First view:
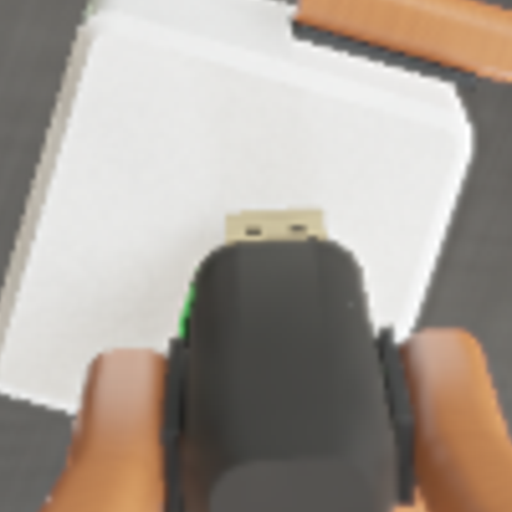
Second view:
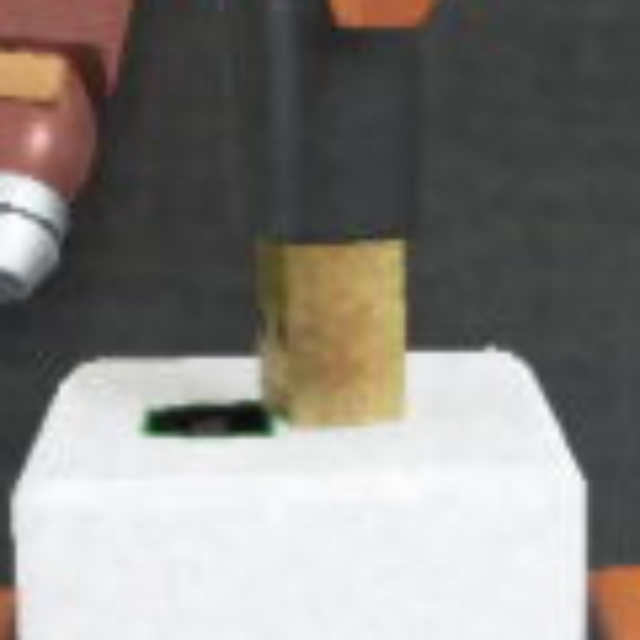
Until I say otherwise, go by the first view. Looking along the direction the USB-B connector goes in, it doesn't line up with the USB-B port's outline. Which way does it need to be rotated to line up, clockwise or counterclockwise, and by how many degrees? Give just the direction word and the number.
clockwise 20

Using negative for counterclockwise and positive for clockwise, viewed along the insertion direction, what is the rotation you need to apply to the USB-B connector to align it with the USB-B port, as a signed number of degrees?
+20°

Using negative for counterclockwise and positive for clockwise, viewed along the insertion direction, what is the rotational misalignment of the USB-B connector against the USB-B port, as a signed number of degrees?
-20°

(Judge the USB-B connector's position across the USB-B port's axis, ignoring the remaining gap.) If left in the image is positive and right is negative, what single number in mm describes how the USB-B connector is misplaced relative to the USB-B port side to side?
-3.6 mm

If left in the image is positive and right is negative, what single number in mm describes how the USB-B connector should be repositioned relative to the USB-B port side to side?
+3.6 mm

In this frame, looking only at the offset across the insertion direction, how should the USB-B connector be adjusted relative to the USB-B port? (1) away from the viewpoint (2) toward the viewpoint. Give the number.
1

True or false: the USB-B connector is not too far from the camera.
True
